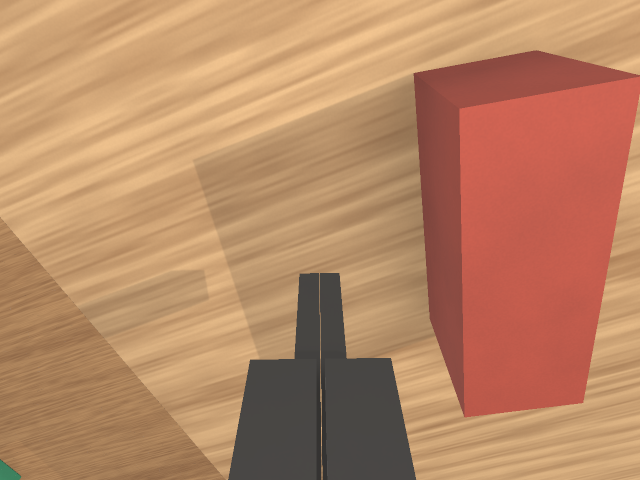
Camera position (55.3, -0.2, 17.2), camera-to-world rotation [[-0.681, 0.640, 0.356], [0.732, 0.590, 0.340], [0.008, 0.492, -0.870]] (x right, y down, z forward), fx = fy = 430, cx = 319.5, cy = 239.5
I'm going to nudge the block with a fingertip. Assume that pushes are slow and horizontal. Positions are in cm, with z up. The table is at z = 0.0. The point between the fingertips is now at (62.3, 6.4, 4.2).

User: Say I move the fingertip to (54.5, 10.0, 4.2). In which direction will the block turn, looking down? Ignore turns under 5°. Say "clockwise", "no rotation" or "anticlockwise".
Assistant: clockwise

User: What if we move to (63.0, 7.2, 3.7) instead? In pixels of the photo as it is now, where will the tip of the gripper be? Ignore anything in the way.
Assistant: (321, 306)

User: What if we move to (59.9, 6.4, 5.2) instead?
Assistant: (369, 266)

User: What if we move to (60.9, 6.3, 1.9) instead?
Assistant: (340, 237)

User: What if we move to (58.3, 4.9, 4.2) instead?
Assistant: (368, 194)

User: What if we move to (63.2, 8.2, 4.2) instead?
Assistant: (336, 329)

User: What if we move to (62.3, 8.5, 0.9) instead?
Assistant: (352, 273)
